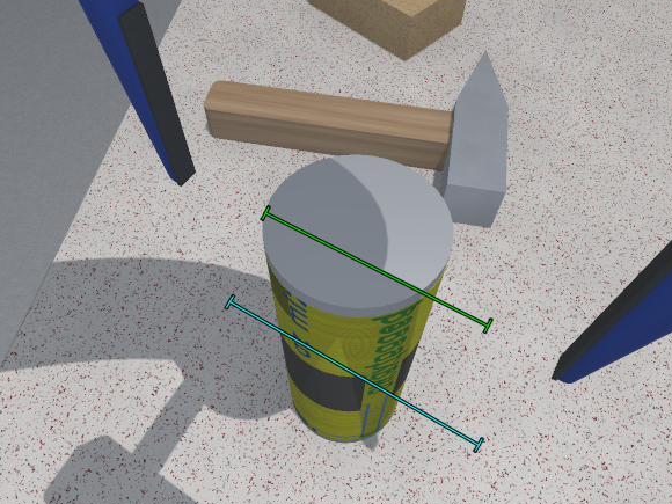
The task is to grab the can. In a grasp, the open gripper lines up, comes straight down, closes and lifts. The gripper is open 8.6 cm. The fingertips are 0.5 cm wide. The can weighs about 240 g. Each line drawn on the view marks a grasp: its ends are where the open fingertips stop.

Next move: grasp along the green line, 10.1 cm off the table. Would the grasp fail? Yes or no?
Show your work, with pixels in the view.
Open fingertips: (265, 213) and (487, 325)
Way in: clear.
The fingers overlap it by 3.3 cm from their tips.
Width at the pads: 5.0 cm
Once gripped, the pads press on it about 15° from head-on.
Weight: about 240 g
Center of mass: (349, 330), 0.9 cm horizontally from the middle of where it's gripped
The pads can hold that.
Answer: No
